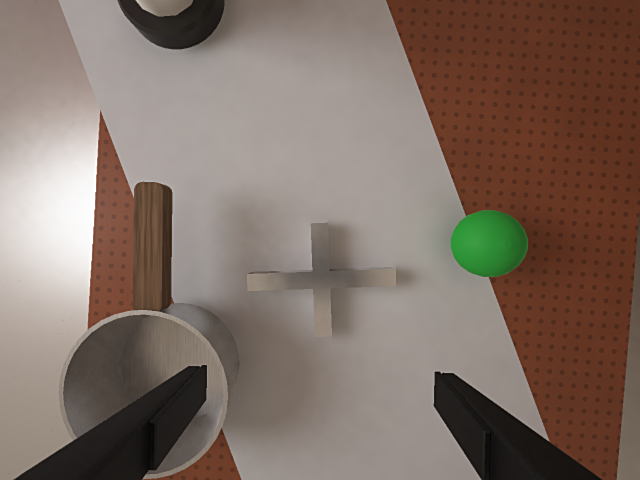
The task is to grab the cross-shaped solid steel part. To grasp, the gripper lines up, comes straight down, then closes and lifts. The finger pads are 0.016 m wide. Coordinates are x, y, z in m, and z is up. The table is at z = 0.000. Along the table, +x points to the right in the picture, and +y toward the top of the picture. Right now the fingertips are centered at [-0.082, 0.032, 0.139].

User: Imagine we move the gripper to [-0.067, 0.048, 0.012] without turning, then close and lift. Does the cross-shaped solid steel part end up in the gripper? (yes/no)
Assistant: no

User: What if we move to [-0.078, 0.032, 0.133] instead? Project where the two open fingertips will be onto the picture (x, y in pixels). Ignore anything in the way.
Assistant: [220, 375] and [436, 381]

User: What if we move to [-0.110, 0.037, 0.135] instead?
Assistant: [152, 366] and [369, 372]

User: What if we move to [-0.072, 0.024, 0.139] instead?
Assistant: [229, 399] and [456, 406]
